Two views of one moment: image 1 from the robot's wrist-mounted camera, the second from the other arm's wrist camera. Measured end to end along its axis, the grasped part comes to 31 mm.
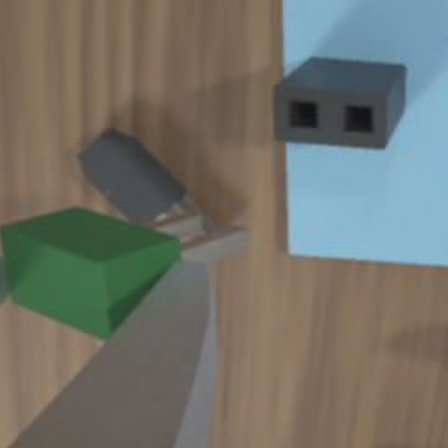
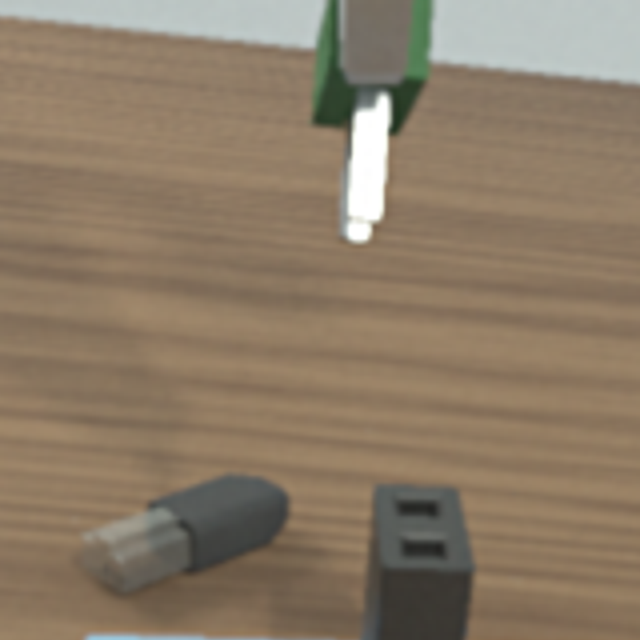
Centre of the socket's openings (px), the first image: (330, 118)
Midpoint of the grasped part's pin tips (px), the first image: (217, 229)
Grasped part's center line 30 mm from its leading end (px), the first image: (57, 283)
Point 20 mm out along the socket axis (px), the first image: (308, 144)
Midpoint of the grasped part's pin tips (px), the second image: (357, 230)
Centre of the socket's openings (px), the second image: (422, 524)
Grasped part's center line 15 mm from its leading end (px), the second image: (365, 122)
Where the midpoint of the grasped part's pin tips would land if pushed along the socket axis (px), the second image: (339, 482)
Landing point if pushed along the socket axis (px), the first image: (276, 163)
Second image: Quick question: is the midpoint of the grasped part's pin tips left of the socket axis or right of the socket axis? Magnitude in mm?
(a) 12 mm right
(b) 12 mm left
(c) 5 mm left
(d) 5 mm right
b
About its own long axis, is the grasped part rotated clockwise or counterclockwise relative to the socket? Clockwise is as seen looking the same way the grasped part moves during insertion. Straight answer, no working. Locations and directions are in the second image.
Counterclockwise
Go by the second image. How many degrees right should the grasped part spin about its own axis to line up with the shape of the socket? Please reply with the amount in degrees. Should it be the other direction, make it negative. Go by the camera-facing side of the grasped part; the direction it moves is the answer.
-3
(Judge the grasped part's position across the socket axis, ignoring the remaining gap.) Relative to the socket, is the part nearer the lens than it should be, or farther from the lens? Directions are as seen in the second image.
Farther
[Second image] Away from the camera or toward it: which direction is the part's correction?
Toward the camera.
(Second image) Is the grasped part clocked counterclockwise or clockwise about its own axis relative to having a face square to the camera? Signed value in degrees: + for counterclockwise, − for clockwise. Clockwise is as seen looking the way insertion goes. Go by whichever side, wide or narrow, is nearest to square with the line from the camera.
+6
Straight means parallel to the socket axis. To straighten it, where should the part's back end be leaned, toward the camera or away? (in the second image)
It should be leaned toward the camera.
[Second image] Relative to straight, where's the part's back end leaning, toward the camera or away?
It's leaning away from the camera.
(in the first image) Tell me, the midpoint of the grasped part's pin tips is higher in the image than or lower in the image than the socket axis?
Lower
